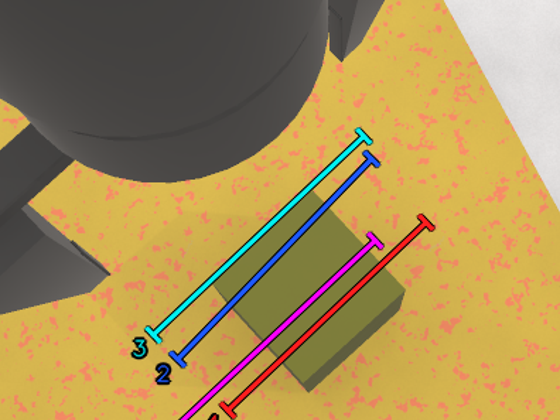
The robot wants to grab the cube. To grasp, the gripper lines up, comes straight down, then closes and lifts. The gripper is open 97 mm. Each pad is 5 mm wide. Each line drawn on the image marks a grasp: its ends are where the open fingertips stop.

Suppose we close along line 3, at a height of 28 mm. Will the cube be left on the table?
Yes
